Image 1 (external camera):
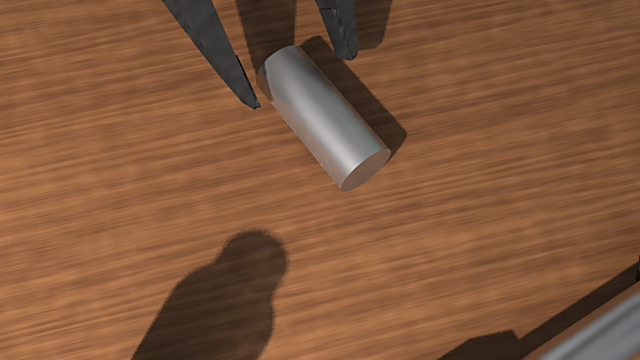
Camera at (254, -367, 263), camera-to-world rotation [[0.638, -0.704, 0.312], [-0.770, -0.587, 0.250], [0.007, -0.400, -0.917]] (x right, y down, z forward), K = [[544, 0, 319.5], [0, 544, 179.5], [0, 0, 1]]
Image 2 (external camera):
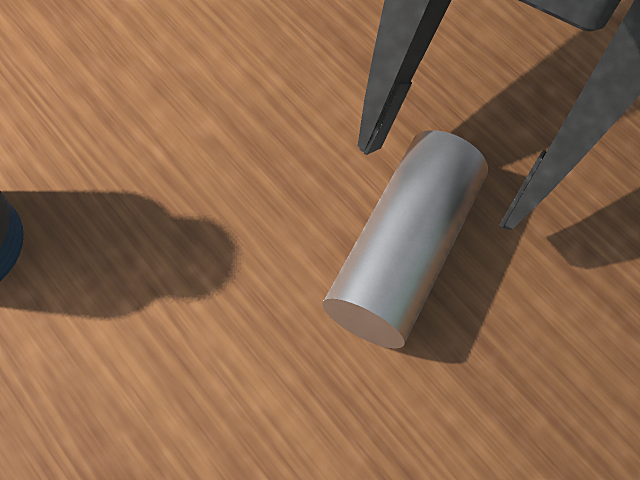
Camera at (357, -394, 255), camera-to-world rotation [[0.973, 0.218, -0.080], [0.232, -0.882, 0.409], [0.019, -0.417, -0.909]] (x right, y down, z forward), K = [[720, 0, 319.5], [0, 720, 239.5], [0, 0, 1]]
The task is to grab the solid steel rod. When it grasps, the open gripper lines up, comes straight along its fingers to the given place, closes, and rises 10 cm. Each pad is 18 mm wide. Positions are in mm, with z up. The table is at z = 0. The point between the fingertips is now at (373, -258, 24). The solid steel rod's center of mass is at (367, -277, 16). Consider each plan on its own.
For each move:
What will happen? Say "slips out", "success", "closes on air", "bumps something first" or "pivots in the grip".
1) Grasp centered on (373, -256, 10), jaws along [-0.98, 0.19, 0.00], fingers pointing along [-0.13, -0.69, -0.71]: success
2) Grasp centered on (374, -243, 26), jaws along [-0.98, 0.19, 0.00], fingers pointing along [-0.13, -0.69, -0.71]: slips out
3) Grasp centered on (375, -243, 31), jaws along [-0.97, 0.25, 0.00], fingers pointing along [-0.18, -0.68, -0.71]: slips out
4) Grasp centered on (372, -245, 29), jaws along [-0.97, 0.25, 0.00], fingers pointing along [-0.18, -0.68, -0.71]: slips out
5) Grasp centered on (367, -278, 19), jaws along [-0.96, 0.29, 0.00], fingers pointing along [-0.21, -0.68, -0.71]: success
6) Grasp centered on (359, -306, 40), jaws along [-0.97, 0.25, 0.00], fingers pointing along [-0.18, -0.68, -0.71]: closes on air
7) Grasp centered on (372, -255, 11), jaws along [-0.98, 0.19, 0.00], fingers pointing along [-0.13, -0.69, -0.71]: success
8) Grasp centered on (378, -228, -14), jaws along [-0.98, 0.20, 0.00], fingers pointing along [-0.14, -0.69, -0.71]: bumps something first
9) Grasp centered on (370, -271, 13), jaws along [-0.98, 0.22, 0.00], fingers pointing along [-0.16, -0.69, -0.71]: success
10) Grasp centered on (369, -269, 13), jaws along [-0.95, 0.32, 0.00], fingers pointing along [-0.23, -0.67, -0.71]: success
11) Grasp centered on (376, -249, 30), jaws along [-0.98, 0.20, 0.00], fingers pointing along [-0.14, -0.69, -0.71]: slips out
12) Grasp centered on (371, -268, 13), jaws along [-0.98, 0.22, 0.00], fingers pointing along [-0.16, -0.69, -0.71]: success
